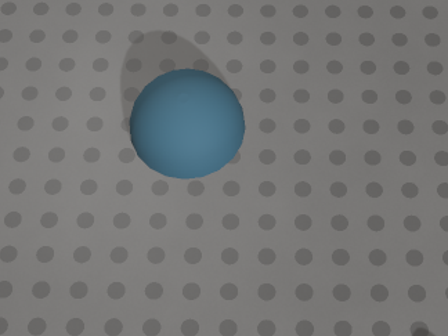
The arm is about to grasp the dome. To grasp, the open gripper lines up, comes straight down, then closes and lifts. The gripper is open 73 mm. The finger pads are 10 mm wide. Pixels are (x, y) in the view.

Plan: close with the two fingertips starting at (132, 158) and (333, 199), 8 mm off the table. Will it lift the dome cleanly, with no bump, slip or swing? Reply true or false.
false
